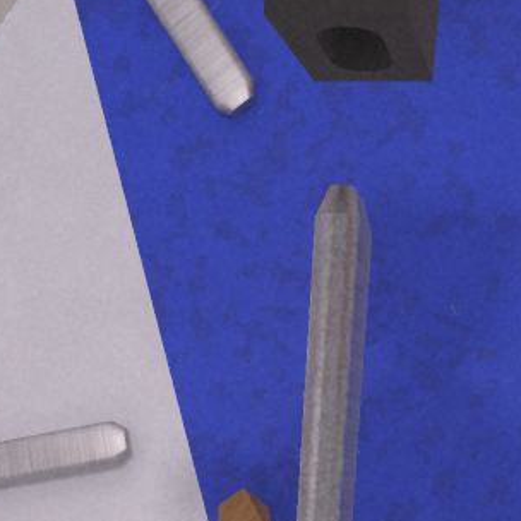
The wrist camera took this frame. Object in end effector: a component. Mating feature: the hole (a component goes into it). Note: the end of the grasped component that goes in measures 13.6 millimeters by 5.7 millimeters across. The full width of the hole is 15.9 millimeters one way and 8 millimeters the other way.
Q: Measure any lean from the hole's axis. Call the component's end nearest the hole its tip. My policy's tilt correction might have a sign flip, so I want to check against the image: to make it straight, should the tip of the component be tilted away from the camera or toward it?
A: The tip should be tilted toward the camera.

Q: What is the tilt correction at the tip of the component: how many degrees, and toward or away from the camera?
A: 5.4° toward the camera

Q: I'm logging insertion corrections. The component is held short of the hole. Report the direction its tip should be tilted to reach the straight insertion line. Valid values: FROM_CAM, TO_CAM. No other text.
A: TO_CAM
